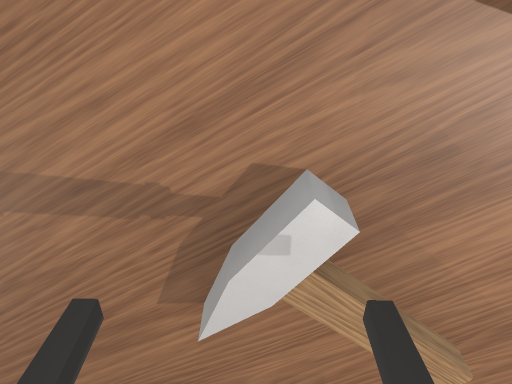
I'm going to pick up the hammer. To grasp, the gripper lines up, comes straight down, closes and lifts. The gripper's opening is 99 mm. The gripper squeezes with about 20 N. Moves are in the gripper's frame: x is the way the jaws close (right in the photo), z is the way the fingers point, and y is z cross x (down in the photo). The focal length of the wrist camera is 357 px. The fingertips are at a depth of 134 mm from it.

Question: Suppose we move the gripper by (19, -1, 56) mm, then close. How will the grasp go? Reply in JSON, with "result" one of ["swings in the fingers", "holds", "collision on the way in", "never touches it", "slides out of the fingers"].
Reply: {"result": "swings in the fingers"}

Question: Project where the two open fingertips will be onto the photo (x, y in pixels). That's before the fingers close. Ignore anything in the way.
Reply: (179, 221) and (373, 222)

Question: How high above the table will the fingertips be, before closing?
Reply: 7 mm
